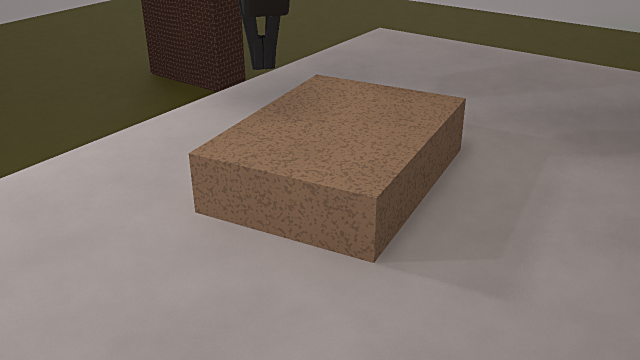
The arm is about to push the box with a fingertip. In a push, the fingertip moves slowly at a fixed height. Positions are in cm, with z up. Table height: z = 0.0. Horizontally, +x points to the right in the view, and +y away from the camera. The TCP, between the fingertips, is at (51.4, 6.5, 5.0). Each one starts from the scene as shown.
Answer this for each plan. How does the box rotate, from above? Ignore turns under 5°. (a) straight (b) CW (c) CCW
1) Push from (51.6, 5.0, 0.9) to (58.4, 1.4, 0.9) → b
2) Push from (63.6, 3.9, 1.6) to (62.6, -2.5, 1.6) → b
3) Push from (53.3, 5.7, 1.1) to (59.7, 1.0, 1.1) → b
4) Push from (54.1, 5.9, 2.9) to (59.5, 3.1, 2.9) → b
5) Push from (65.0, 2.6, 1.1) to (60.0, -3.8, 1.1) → a
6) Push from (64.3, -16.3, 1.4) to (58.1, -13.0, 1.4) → b
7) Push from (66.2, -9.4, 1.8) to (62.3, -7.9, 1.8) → a
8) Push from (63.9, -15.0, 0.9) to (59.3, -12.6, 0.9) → b
